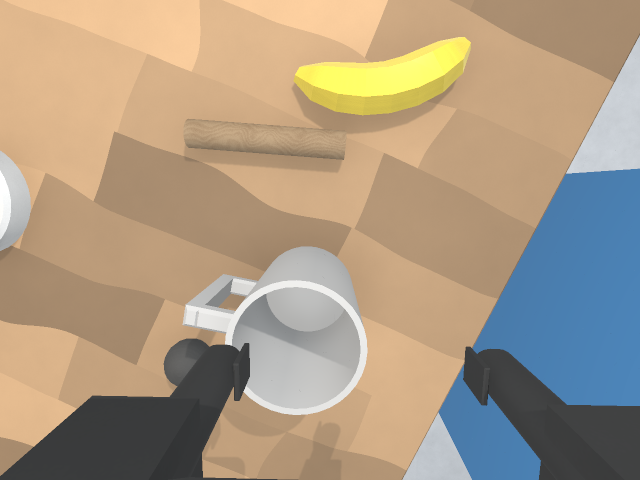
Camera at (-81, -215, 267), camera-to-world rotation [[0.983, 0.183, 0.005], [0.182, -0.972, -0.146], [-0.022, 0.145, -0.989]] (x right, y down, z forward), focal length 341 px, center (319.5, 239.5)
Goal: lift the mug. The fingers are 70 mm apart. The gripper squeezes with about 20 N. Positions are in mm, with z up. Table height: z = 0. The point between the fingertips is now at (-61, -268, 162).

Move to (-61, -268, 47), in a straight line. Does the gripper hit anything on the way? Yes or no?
Yes

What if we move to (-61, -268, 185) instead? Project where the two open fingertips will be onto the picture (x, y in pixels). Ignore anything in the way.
(229, 403) and (500, 409)

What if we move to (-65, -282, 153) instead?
(238, 381) and (434, 385)

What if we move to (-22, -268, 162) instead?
(367, 381) and (582, 385)

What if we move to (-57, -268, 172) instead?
(256, 378) and (492, 383)

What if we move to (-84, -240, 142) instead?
(211, 252) and (400, 254)

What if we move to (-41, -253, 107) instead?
(322, 282) and (469, 284)

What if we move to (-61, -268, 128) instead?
(267, 320) and (432, 323)
